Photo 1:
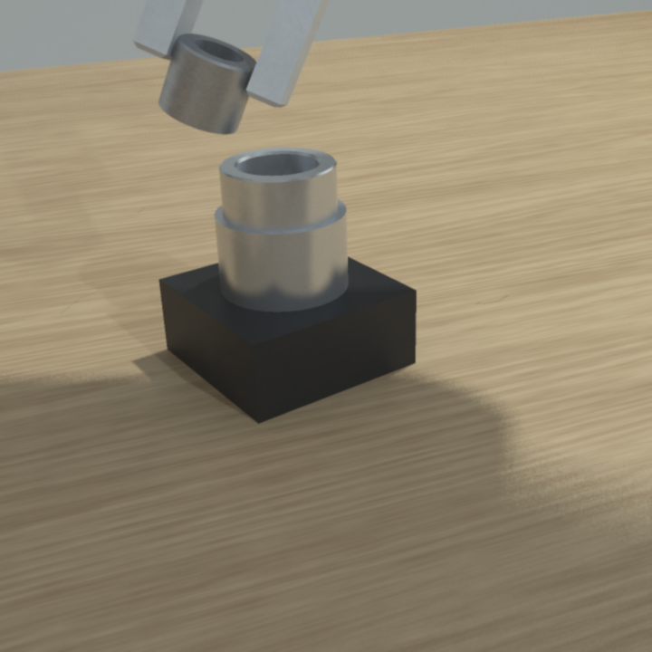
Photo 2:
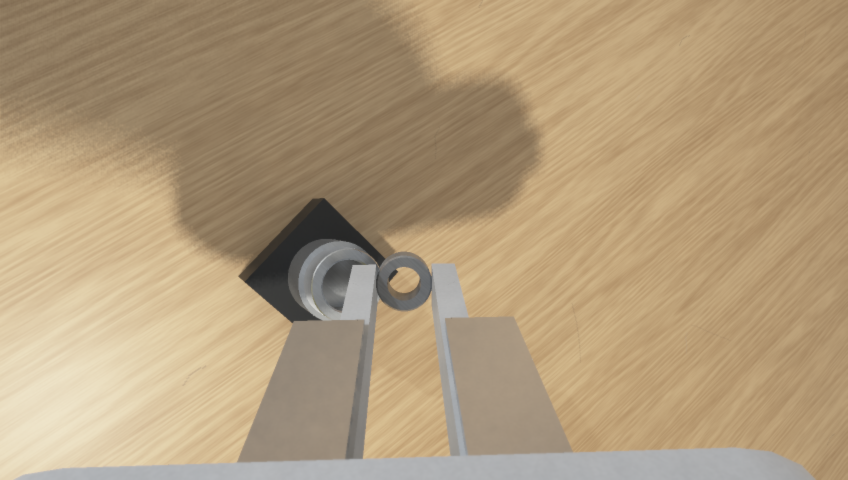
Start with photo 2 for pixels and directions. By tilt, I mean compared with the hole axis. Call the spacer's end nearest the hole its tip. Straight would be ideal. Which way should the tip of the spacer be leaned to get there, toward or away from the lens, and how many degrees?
Toward the lens, 21°

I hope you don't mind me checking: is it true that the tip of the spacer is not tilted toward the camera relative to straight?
Yes

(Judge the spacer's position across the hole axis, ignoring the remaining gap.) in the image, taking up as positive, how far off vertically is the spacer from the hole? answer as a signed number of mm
+9.2 mm

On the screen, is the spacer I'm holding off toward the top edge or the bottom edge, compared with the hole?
top

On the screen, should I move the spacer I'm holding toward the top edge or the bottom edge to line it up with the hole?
bottom

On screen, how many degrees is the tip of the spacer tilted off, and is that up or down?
9°, up

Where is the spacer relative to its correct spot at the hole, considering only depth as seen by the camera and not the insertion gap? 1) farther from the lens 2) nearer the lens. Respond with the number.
1

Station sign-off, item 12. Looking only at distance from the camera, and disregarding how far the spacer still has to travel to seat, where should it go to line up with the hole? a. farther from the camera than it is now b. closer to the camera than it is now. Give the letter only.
b

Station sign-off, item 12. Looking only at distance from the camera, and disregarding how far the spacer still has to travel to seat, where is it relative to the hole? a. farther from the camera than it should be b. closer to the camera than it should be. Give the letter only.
a
